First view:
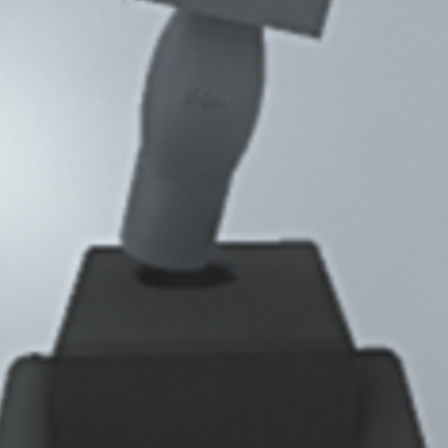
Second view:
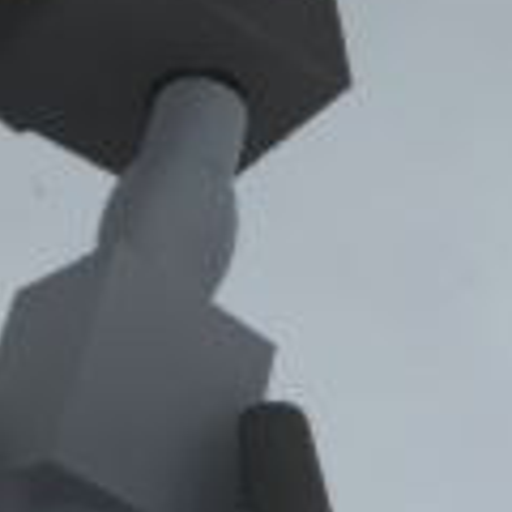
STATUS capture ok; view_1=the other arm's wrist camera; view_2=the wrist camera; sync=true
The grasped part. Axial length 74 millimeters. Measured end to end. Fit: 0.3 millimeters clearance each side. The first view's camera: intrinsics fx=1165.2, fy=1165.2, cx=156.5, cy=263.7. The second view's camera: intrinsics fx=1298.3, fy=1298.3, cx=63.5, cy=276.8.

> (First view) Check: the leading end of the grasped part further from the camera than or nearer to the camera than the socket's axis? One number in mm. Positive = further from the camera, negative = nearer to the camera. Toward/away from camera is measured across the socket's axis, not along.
-0.8
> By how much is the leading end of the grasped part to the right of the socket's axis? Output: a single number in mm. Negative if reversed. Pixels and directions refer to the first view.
-2.1
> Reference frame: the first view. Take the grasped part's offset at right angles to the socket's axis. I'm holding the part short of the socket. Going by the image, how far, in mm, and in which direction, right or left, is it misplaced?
2.1 mm, left
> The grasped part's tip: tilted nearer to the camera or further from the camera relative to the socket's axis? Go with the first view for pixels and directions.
further
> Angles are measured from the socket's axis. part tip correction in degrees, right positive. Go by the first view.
14.1
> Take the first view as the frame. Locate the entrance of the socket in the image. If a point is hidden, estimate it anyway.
(186, 272)
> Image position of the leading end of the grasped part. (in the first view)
(165, 248)
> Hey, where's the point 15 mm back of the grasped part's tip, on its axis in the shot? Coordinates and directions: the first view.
(198, 109)
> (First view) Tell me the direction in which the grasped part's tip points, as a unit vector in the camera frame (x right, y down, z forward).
[-0.21, 0.88, 0.42]
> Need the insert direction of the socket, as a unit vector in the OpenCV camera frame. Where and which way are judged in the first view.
[0.03, 0.96, 0.29]
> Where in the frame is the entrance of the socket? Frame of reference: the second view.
(193, 104)
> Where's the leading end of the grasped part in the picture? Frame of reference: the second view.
(202, 108)
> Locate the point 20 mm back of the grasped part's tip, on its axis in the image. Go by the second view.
(158, 264)
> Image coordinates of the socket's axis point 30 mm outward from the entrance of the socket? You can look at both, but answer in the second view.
(212, 331)
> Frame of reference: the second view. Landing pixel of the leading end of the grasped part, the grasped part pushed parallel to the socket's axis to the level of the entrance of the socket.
(201, 89)
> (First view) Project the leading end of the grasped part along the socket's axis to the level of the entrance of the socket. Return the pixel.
(166, 275)
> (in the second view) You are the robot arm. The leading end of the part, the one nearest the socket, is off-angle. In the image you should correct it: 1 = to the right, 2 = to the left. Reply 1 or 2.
2
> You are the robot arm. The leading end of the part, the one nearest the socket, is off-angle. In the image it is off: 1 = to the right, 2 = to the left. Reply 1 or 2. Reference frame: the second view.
1
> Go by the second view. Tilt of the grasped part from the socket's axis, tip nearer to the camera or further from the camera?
nearer
